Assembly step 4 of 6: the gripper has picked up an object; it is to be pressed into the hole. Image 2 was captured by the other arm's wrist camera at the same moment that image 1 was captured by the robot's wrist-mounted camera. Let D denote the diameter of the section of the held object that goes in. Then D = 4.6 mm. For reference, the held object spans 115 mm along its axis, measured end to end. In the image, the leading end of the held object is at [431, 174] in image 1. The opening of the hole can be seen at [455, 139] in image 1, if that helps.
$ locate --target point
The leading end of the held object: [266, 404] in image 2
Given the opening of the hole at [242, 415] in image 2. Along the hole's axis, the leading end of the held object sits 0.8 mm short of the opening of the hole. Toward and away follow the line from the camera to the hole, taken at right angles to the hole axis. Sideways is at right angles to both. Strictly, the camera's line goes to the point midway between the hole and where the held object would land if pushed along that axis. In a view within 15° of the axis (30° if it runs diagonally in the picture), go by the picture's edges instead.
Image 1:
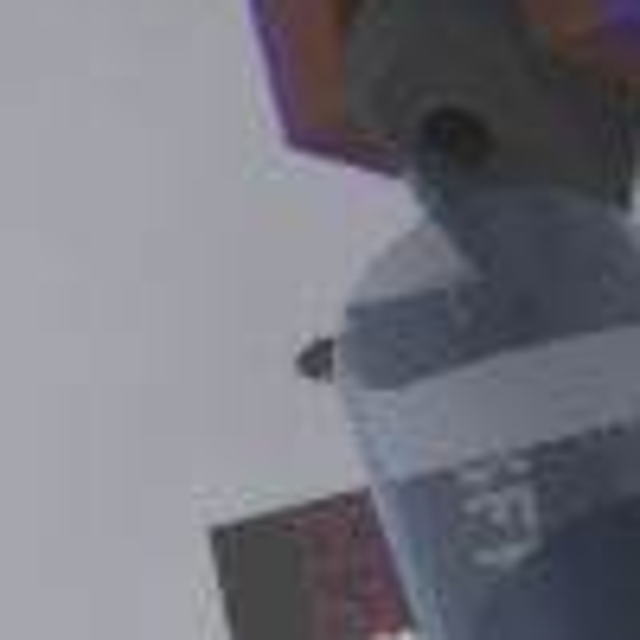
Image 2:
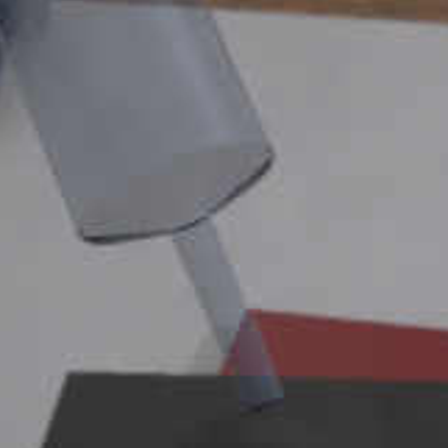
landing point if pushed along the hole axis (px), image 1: [433, 168]
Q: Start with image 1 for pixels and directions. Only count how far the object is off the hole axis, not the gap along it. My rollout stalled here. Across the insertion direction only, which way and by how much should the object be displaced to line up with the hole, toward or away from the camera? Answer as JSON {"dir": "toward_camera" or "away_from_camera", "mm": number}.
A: {"dir": "toward_camera", "mm": 2.6}
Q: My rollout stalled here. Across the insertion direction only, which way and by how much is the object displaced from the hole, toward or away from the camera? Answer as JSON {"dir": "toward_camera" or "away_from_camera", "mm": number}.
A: {"dir": "away_from_camera", "mm": 2.6}
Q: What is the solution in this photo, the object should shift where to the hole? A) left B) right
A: B
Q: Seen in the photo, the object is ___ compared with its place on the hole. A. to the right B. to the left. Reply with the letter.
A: B
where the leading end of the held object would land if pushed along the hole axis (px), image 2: [267, 413]
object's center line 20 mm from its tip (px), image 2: [189, 224]
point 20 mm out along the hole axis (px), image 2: [228, 210]
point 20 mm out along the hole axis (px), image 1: [403, 294]
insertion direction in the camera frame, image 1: [0.01, -0.57, 0.82]
